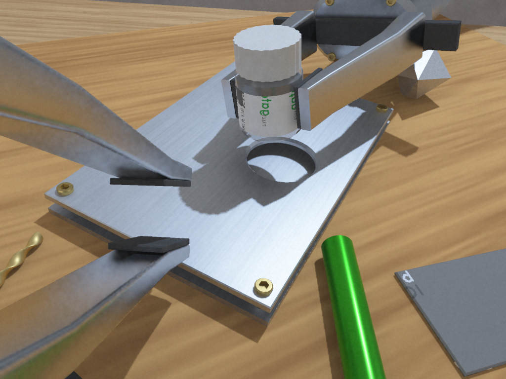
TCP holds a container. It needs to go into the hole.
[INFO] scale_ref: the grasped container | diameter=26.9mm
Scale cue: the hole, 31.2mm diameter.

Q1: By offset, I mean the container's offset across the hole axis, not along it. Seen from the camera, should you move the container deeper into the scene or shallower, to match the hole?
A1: Shallower
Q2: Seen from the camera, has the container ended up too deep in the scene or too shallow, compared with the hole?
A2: Too deep
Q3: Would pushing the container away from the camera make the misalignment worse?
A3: Yes
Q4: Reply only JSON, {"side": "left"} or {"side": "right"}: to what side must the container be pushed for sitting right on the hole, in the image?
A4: {"side": "right"}
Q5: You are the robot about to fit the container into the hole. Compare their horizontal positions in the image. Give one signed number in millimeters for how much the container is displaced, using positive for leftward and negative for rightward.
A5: +6.5 mm
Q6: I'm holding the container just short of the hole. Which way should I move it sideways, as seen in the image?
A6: Right.
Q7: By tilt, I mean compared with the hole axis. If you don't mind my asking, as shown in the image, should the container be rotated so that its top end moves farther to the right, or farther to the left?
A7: Its top end should move 9° farther to the right.
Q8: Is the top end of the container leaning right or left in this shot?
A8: Left.
